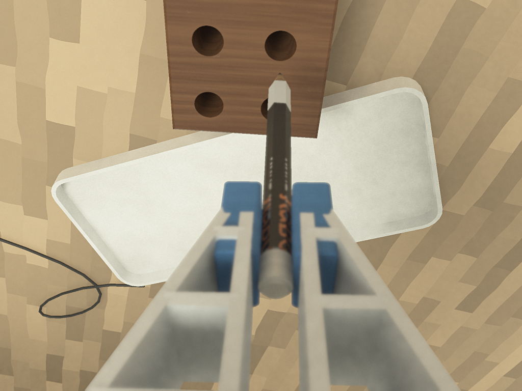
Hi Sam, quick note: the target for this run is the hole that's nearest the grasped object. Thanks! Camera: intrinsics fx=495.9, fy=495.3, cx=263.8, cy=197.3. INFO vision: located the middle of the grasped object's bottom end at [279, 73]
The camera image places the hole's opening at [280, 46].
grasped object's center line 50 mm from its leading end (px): [278, 160]
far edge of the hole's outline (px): [280, 61]
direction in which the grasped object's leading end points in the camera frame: [0.03, -0.67, 0.75]
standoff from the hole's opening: 22.2 mm
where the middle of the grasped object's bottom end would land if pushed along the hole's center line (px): [280, 46]

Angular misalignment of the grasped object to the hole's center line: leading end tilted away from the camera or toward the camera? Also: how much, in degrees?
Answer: toward, 1 deg

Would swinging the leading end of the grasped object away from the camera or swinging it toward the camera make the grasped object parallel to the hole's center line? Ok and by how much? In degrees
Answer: away, 1 deg
